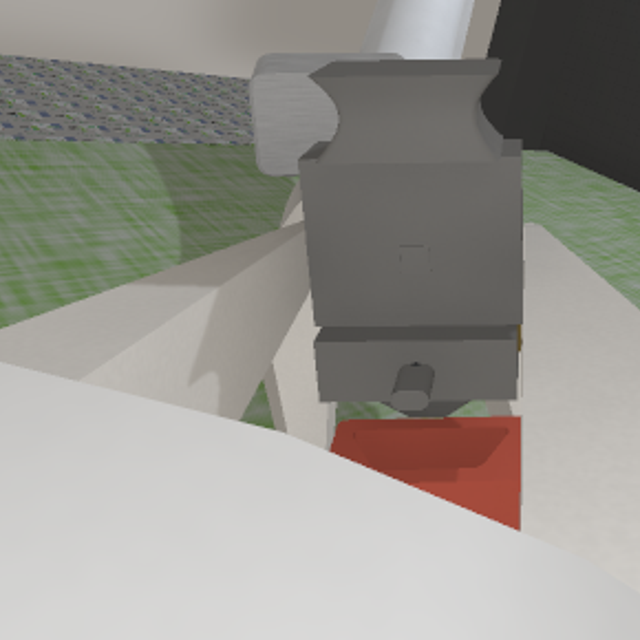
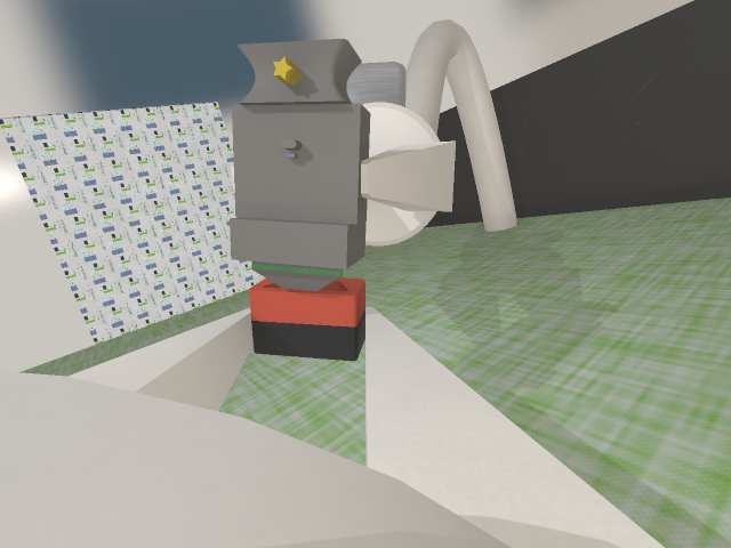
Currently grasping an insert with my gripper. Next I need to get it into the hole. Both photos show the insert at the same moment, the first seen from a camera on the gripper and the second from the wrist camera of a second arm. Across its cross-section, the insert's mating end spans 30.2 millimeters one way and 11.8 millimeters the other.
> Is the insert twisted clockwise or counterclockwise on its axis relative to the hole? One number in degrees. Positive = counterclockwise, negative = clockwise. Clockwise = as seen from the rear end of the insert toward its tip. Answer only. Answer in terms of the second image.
-3.8
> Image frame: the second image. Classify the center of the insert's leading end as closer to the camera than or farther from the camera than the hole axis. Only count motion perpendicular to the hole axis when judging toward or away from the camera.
Closer
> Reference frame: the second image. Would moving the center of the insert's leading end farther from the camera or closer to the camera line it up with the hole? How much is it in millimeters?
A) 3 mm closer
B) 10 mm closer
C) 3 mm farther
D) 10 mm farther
D
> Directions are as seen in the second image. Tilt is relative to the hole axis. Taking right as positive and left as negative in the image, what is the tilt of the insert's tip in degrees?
-2.7°
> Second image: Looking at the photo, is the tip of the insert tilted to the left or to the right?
To the left.
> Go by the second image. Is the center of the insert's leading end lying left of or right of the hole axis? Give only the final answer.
Left
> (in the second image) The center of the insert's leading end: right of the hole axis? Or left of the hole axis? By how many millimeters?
3 mm left
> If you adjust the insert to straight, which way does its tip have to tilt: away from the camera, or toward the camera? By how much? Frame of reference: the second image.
Away from the camera, 1.9 degrees
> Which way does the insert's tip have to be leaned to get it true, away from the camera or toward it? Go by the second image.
Away
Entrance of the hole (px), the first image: (429, 447)
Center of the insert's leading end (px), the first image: (429, 409)
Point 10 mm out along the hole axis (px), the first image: (429, 400)
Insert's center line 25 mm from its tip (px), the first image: (423, 298)
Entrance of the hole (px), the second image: (309, 284)
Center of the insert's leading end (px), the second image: (301, 288)
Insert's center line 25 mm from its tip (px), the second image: (302, 211)
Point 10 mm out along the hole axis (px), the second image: (308, 257)
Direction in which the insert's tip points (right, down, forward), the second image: [-0.04, 0.98, 0.21]
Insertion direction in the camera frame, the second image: [0.00, 0.97, 0.25]
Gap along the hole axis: 2 mm
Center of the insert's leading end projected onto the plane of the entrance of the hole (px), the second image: (302, 292)
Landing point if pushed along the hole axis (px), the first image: (429, 417)
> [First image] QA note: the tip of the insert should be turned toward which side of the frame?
Left
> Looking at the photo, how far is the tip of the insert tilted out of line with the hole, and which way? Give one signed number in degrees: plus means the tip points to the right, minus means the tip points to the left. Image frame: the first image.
2.1°
